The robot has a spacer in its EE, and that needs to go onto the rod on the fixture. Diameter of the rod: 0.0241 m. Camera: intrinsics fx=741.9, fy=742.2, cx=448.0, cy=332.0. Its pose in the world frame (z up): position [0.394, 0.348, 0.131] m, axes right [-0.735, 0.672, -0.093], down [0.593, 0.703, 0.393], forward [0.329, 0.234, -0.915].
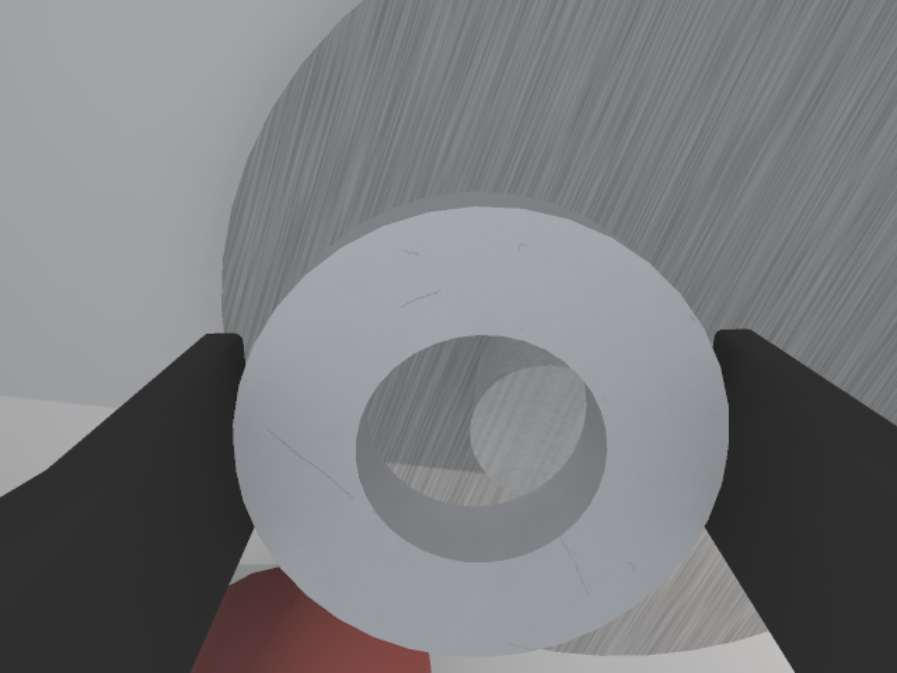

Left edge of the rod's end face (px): (470,433)

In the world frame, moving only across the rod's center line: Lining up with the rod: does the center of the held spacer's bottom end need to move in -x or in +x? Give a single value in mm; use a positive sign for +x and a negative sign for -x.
4.8

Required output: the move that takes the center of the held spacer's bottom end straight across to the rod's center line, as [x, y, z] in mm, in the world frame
[4.8, 19.9, 0.0]
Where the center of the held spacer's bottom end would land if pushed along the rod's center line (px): (486,326)
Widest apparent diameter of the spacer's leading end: 432 px
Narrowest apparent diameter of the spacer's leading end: 398 px

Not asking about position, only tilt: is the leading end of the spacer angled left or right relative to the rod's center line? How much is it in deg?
Left, 6°

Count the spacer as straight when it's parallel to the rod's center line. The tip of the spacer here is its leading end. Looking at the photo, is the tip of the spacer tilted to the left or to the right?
To the left.
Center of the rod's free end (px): (547,435)
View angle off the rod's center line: 31°
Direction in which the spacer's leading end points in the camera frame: [-0.01, -0.30, 0.95]

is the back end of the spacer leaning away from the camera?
no

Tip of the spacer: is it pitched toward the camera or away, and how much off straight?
Away, 5°

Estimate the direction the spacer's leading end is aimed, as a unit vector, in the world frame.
[0.14, 0.00, -0.99]
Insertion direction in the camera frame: [0.09, -0.39, 0.91]

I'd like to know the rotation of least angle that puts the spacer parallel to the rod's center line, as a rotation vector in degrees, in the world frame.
[0, 8, 0]

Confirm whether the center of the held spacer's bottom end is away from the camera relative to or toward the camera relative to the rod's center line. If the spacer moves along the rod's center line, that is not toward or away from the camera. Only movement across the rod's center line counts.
Toward

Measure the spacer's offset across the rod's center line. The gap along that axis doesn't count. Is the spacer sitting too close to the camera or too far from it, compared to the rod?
Too close
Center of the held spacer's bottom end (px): (476,409)
